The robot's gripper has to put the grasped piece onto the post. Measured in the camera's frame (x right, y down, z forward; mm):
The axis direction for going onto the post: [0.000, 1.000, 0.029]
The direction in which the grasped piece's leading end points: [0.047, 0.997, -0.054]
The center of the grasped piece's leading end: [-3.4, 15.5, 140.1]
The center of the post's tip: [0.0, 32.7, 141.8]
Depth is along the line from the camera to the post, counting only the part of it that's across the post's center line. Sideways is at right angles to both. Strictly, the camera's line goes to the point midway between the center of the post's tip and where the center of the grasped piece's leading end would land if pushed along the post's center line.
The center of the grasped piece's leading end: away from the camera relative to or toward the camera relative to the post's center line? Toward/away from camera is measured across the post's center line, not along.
Toward
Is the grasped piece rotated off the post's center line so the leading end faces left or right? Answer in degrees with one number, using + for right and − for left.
+3
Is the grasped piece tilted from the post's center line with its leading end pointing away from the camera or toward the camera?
Toward
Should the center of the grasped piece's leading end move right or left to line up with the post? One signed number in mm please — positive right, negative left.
+3
